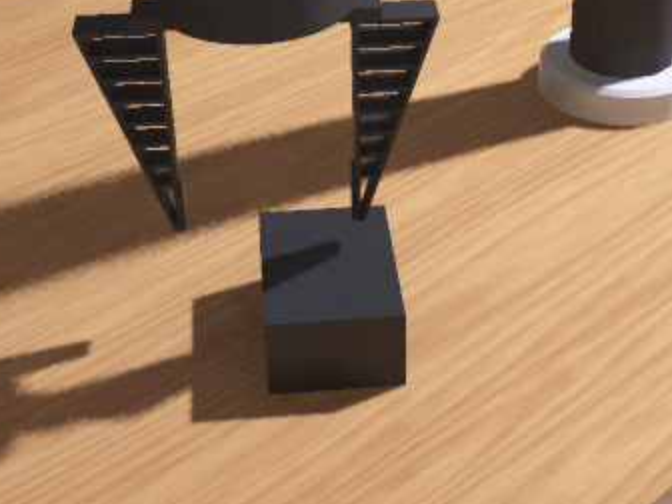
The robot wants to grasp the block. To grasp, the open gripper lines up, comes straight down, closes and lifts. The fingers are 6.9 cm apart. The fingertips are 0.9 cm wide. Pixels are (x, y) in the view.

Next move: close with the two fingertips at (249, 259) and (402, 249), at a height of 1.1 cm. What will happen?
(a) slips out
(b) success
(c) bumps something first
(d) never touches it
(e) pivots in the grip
b
